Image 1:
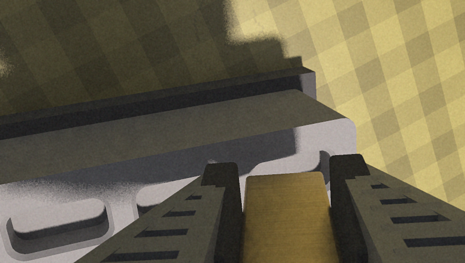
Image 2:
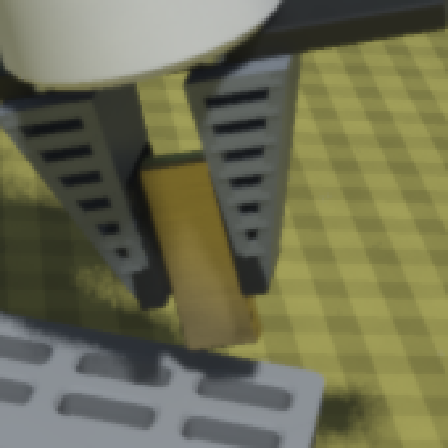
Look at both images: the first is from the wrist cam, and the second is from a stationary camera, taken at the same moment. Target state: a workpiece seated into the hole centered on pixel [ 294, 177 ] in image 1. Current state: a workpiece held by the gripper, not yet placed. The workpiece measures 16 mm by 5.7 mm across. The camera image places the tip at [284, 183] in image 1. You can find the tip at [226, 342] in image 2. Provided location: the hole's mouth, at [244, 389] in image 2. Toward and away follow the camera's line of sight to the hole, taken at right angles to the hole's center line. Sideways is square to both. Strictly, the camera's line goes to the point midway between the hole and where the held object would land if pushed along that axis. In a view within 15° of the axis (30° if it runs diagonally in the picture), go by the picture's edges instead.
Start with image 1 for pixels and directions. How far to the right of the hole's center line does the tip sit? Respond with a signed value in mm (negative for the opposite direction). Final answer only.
-2.6
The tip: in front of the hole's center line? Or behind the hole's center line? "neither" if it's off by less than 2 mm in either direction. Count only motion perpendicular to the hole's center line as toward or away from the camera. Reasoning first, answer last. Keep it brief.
Image 1: tip at [284, 183], hole at [294, 177]
Image 2: tip at [226, 342], hole at [244, 389]
Let g be the gap along the axis, d the offset away from image 1's camera, and s the offset to the right in image 1
s ≈ -2.6 mm
In image 1 it looks -0.4 mm out along the axis: 0.54 g + 0.84 d + 0.02 s = -0.4
In image 2 it looks 9.1 mm out along the axis: 0.84 g - 0.47 d + 0.28 s = 9.1
Solving: g = 8.4 mm, d = -5.8 mm
Answer: in front
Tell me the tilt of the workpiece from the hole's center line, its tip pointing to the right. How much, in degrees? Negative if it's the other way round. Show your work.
Tip at [284, 183]
20 mm back along its center line: [288, 236]
If it were straight, that would be at [327, 229]
The difference has a component of 32.5 px to the left
At about 5.77 px/mm, that's 32.5 / 5.77 = 5.6 mm
Its rear end leans asin(5.6 / 20) = 16° that way, so its tip points to the right
Answer: 16
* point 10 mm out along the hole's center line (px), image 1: [312, 195]
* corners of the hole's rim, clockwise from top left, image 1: [251, 166], [332, 149], [333, 186], [255, 204]
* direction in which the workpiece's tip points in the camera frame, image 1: [0.06, -0.35, 0.93]
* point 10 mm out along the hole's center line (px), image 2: [250, 348]
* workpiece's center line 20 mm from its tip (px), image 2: [203, 259]
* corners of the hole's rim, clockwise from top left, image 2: [203, 369], [294, 386], [287, 410], [194, 392]
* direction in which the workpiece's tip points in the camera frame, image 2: [0.23, 0.93, 0.30]
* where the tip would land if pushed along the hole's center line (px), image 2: [221, 376]
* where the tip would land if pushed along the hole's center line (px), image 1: [270, 169]
